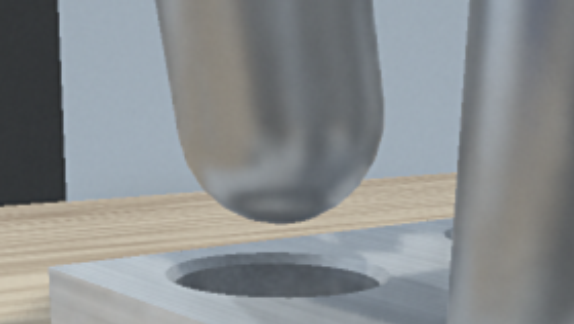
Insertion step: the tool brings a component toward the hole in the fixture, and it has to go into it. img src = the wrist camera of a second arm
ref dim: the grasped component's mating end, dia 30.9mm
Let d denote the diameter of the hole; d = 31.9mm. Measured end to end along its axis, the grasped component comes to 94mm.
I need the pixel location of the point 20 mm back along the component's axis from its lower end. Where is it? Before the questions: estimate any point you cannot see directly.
x=275, y=84

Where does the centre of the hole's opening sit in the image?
x=277, y=273

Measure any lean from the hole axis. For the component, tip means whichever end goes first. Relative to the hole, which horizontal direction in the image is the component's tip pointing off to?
Right

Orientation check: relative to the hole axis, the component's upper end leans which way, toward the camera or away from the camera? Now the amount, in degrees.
1.3 deg away

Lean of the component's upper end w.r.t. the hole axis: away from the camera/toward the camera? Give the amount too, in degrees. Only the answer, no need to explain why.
1.3 deg away

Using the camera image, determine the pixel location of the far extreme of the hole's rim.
x=278, y=254

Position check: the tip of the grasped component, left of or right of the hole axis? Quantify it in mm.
2.5 mm right

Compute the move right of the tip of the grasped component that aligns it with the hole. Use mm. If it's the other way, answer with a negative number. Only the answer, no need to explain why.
-2.5

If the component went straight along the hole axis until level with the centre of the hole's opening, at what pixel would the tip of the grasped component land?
x=293, y=272

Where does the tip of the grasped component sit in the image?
x=294, y=220

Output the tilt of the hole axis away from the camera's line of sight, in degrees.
78.6

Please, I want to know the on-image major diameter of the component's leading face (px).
40

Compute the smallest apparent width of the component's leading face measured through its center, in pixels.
5

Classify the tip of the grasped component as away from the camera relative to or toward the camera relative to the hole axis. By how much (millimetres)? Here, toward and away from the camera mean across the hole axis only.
0.5 mm away

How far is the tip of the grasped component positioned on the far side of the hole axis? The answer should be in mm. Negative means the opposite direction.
+0.5

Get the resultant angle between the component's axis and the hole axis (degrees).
9.7
